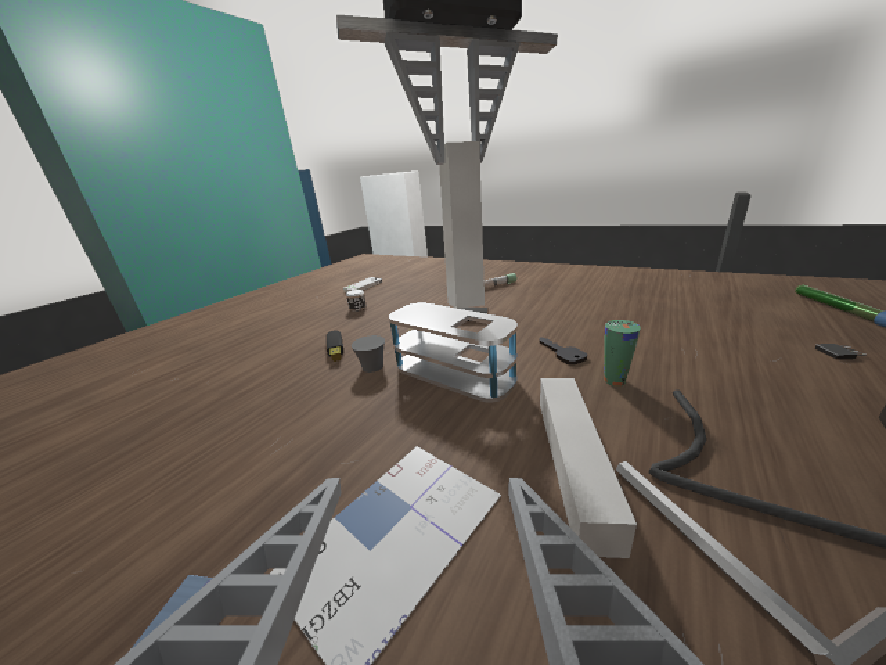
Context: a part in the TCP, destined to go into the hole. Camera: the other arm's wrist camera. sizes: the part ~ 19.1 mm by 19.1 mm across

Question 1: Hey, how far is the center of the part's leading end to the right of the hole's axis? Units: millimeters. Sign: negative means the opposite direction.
-3.5
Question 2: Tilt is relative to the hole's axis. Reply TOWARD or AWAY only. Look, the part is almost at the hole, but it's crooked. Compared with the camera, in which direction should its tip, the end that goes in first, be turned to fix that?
AWAY
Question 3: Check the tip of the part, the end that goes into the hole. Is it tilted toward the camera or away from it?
Toward the camera
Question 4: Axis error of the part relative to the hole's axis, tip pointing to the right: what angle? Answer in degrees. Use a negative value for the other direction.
-0.8
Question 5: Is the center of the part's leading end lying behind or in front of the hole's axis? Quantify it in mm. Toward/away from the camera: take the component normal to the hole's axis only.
Unclear from this view: somewhere between 3.0 mm in front and 7.0 mm behind. A closer look or another angle would help.
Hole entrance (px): (472, 323)
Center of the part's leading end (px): (465, 304)
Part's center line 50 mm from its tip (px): (462, 225)
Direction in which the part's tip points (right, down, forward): [0.07, 0.96, 0.28]
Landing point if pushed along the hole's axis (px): (466, 321)
